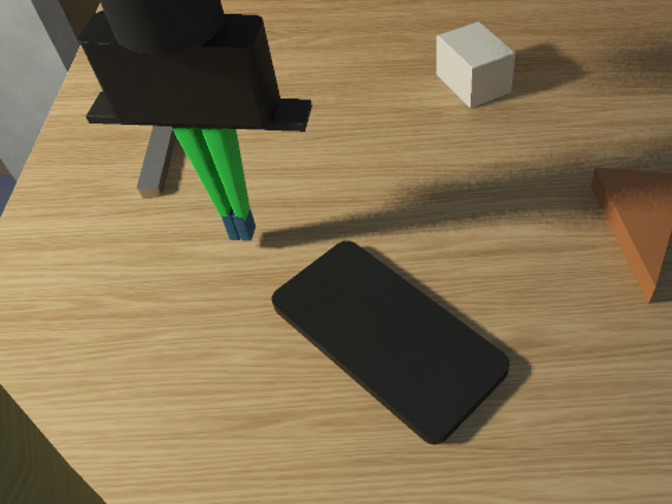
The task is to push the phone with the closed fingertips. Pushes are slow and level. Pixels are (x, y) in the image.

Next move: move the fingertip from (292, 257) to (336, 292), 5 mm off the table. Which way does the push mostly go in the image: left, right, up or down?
right

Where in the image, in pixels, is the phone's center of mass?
(386, 332)

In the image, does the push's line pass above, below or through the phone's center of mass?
Through it

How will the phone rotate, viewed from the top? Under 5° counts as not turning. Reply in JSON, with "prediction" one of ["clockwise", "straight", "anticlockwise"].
{"prediction": "straight"}
